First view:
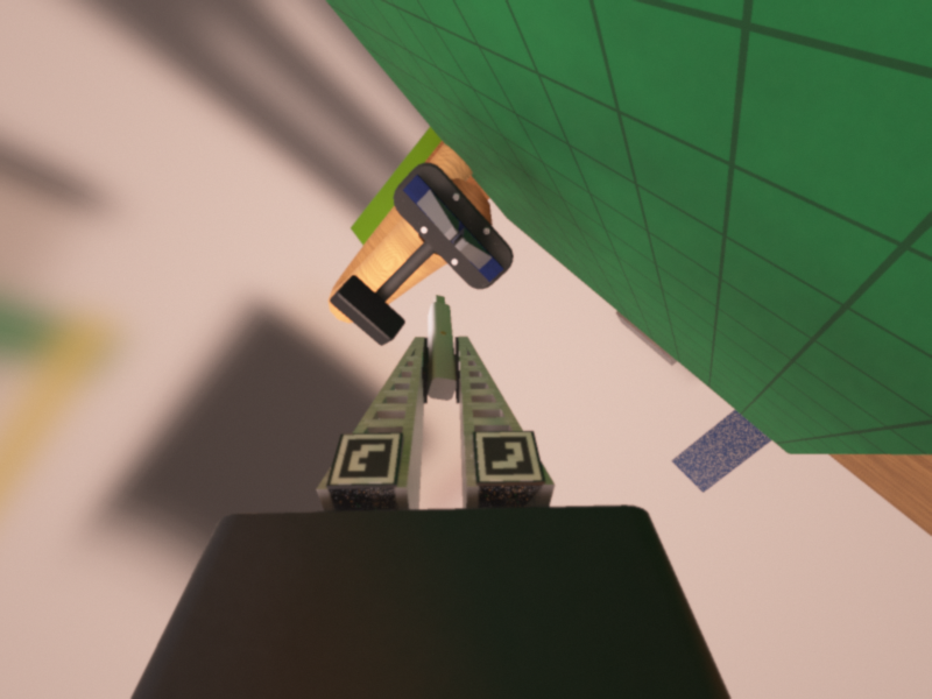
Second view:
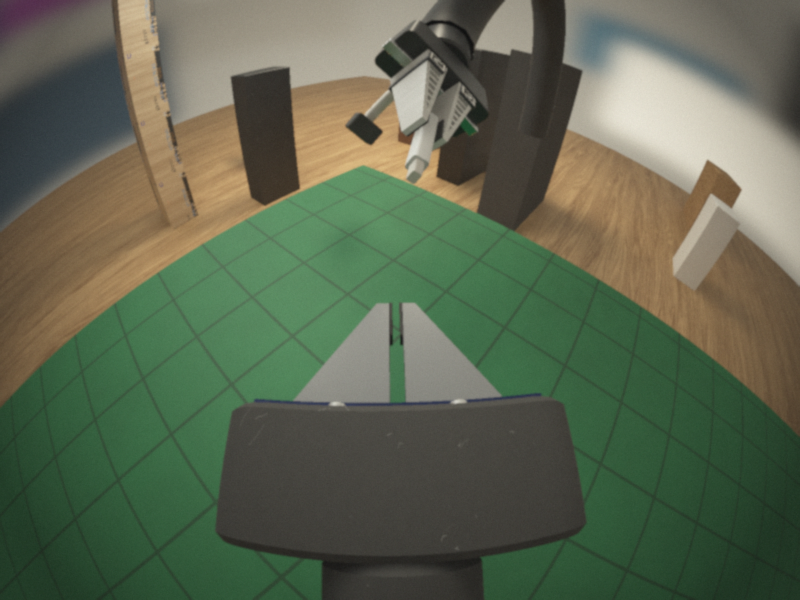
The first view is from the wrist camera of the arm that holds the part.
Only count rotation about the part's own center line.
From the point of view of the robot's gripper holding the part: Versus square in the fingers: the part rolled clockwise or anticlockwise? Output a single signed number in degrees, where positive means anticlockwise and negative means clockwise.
-15

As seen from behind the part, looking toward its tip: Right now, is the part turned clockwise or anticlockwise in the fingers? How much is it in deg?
15° clockwise

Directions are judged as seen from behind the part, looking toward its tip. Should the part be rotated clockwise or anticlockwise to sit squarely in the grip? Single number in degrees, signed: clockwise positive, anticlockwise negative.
-15

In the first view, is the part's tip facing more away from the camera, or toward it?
Away

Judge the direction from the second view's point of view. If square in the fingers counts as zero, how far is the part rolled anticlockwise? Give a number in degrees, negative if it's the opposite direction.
15
